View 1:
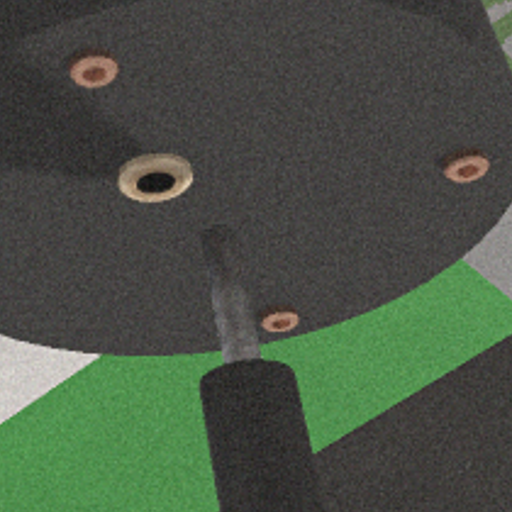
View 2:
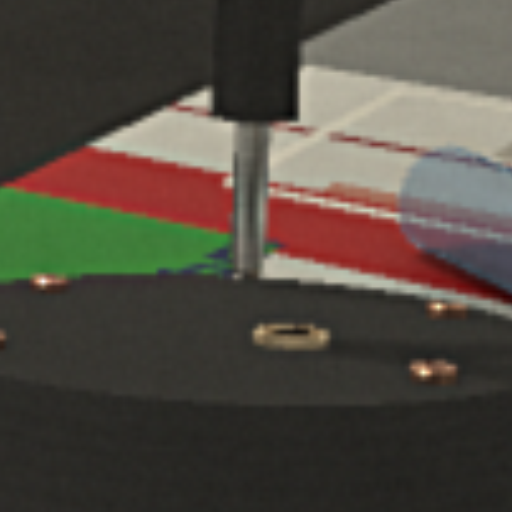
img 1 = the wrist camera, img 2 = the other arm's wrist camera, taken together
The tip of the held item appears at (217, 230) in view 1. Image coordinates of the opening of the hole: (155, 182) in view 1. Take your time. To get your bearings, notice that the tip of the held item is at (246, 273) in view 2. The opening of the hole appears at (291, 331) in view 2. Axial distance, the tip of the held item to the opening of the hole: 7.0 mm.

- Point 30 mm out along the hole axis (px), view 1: (196, 431)
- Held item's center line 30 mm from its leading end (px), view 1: (269, 497)
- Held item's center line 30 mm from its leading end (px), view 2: (258, 13)
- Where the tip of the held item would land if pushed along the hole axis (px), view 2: (244, 333)
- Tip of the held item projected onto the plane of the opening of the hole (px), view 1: (206, 178)
